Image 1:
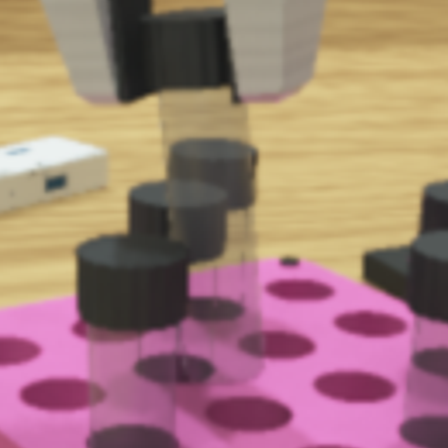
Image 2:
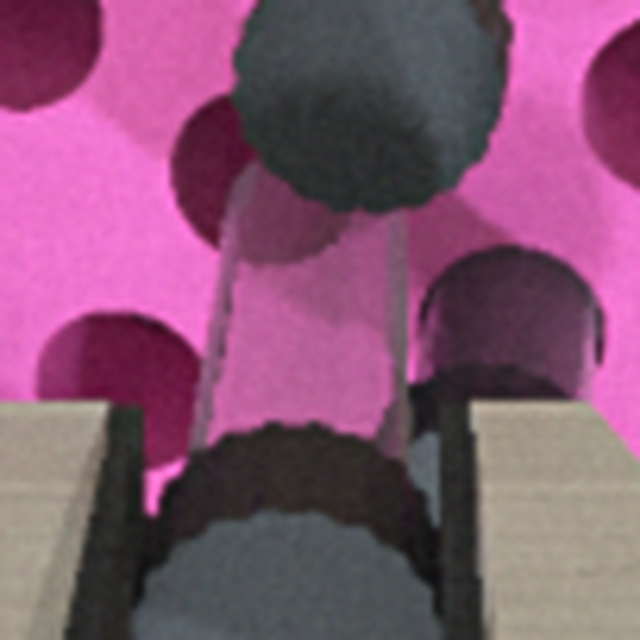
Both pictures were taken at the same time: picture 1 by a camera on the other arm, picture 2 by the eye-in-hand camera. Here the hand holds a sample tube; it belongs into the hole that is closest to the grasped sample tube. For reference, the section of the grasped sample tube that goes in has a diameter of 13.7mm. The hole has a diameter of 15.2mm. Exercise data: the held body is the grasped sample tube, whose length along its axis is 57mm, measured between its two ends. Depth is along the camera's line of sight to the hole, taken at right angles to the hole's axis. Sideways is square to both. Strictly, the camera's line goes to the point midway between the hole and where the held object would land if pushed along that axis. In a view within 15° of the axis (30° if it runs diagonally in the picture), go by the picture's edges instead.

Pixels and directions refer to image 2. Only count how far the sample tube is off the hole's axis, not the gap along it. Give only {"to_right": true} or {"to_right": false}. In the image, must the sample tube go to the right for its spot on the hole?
{"to_right": false}
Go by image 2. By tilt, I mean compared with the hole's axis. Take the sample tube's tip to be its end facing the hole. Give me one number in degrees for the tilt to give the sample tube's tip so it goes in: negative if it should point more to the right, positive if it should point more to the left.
-7°
